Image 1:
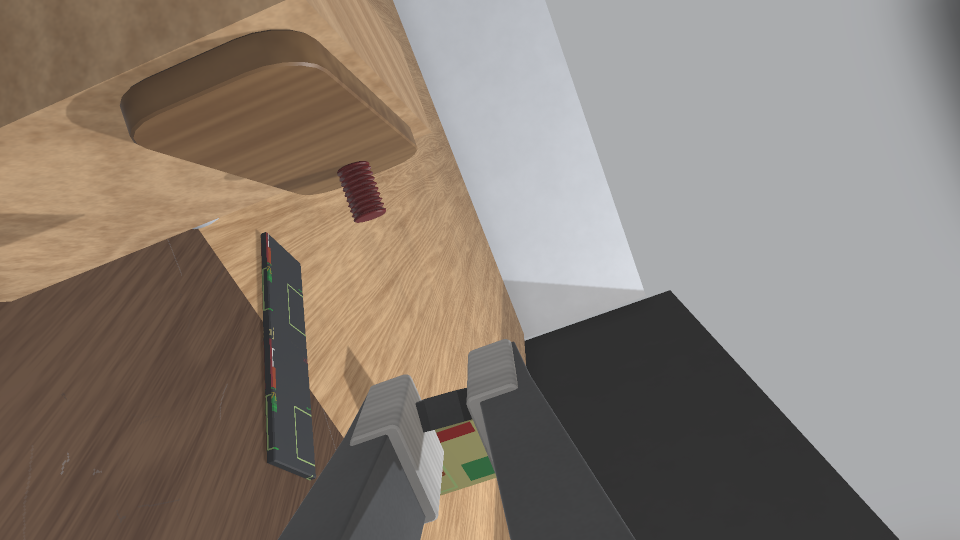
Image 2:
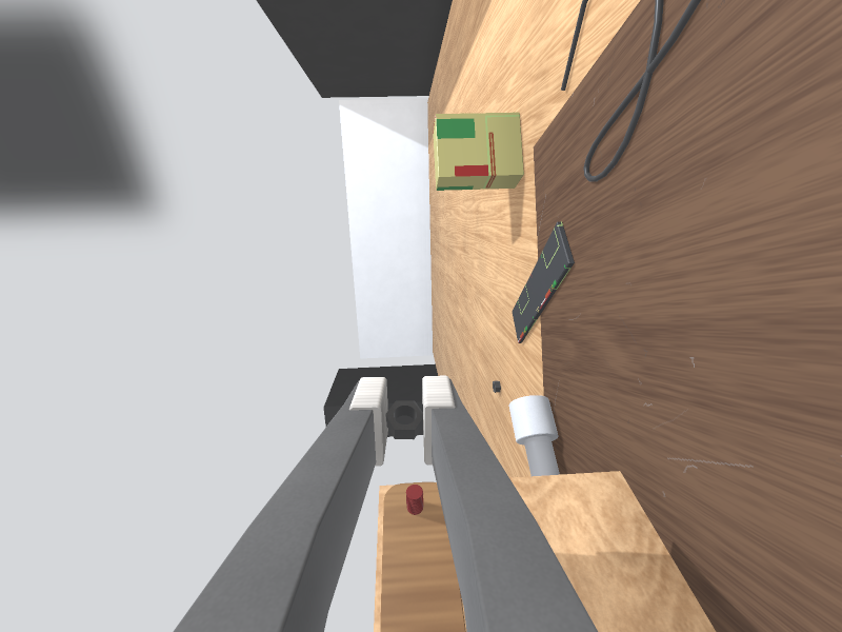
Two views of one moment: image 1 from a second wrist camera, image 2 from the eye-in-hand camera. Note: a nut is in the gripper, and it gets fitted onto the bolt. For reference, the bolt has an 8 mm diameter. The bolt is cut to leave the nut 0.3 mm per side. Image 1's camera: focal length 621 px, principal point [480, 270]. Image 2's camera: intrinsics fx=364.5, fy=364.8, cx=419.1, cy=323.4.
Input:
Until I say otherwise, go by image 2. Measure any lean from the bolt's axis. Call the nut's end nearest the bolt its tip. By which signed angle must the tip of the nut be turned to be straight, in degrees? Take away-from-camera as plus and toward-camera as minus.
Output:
-10°
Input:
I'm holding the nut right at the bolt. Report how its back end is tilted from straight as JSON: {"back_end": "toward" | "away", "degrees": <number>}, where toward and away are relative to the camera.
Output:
{"back_end": "toward", "degrees": 10}
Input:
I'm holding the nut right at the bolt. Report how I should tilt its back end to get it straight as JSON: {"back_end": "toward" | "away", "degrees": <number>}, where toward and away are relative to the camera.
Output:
{"back_end": "away", "degrees": 10}
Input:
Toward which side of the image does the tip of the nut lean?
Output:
Left
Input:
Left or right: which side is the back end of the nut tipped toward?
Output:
Right
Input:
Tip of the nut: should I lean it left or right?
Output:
Right.
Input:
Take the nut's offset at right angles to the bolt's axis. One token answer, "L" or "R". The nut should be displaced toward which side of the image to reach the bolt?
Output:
R
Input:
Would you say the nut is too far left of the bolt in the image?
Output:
Yes
